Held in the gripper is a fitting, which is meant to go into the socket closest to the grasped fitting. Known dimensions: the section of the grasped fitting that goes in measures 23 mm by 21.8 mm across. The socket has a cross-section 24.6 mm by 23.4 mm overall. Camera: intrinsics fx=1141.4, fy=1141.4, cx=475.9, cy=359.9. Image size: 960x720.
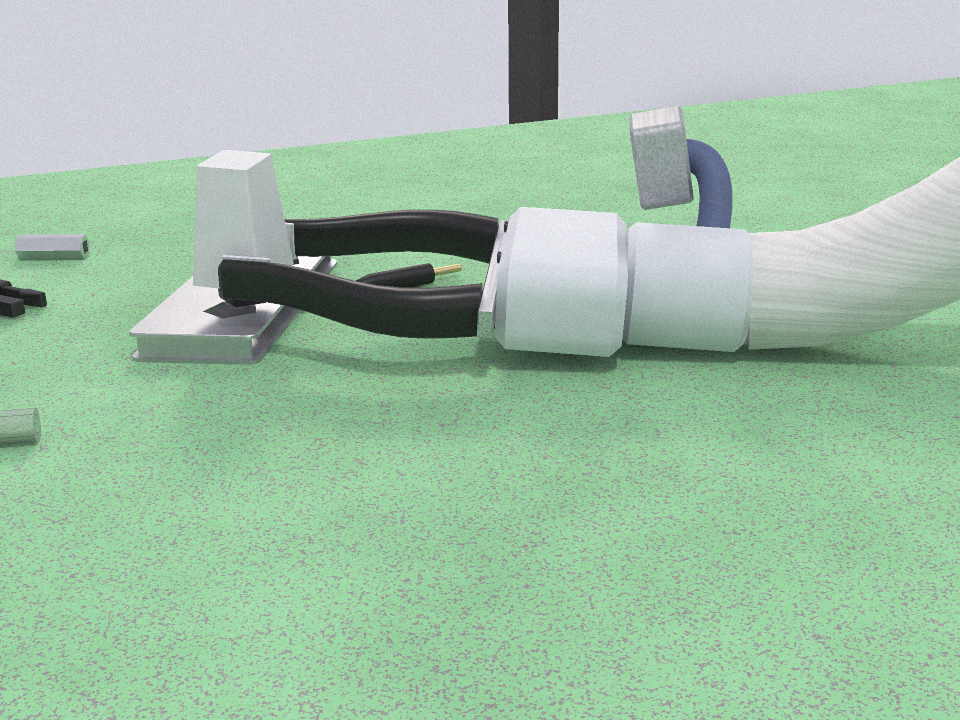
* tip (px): (246, 297)
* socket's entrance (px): (232, 309)
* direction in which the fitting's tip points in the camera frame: [-0.01, 0.90, 0.44]
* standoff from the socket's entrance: 5.6 mm
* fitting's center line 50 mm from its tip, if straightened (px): (235, 186)
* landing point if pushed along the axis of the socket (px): (247, 309)
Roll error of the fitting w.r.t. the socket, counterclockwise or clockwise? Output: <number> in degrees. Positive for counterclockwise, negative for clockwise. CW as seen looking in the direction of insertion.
-8
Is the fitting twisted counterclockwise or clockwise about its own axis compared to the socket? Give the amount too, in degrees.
clockwise, 8 degrees
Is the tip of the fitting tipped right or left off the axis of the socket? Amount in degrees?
0 degrees
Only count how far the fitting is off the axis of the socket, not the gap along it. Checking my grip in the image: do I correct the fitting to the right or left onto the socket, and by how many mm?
Left, 6.7 mm
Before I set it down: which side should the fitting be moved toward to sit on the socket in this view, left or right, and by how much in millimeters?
Left, 6.7 millimeters
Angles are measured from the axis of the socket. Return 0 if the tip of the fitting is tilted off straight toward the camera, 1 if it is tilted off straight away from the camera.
1
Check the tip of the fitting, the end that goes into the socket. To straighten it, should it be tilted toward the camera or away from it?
Toward the camera
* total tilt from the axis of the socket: 5 degrees
